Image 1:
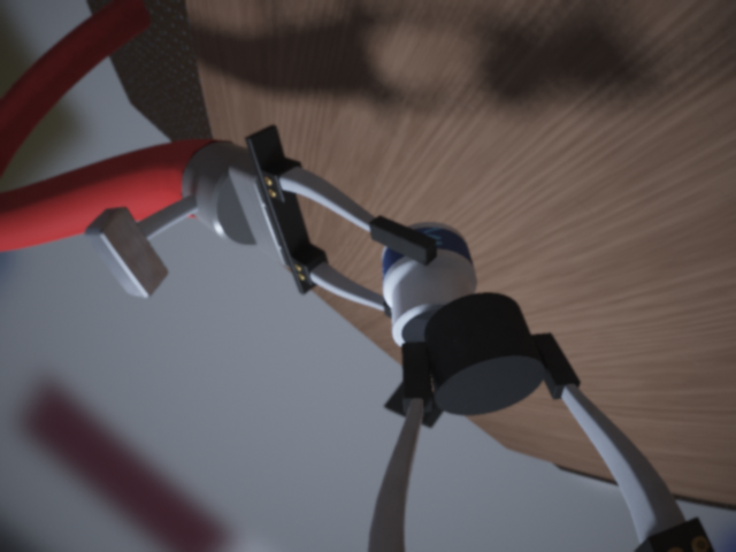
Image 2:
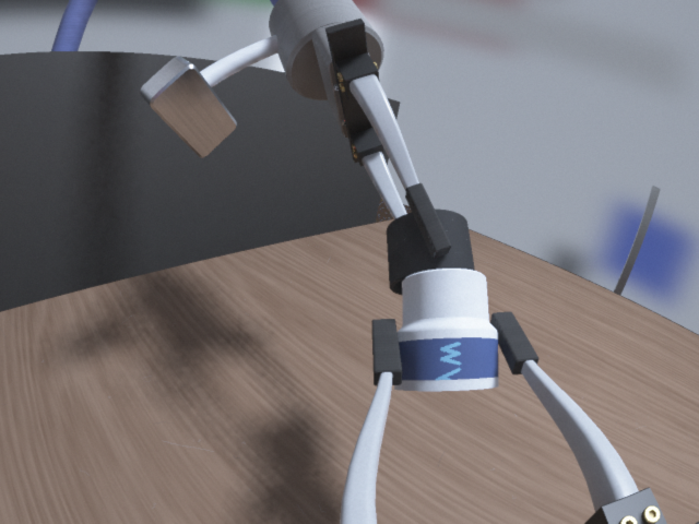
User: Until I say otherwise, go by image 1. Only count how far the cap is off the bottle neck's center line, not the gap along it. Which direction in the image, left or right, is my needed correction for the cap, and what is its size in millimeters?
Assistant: Left, 15 mm

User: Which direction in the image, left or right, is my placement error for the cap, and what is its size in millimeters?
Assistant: Right, 15 mm

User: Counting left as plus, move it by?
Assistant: 15 mm

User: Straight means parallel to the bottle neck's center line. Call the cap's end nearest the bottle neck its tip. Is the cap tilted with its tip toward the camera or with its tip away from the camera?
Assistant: It's tilted 2.2° with its tip away from the camera.

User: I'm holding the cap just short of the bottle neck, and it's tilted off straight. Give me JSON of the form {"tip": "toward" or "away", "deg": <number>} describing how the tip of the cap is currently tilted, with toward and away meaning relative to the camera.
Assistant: {"tip": "away", "deg": 2.2}

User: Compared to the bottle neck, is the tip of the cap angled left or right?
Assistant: Left.

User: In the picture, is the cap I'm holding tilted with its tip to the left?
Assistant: Yes
